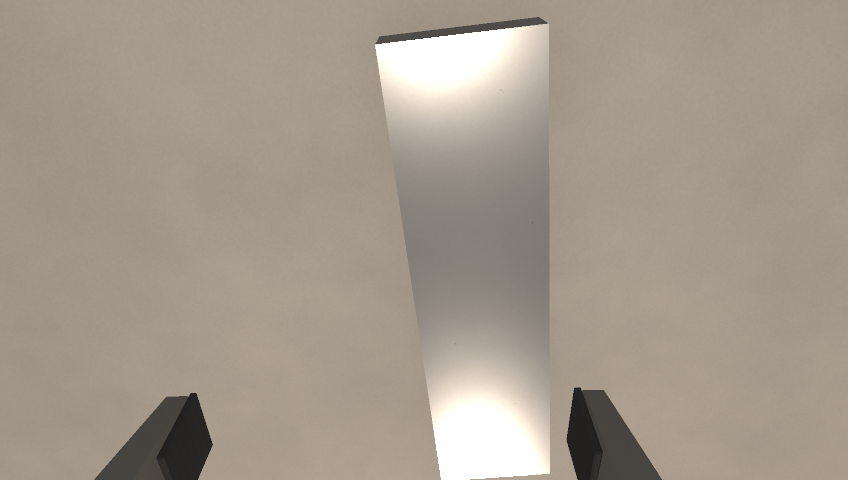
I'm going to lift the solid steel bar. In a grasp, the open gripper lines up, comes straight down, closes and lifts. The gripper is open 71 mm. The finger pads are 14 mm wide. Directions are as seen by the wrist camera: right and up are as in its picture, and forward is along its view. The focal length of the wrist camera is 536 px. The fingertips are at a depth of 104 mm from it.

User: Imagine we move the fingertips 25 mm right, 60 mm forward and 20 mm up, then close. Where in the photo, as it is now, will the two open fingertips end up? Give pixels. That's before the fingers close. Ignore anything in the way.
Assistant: (366, 289) and (598, 285)

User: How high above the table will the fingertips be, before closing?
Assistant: 6 mm

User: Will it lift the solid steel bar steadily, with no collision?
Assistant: Yes.
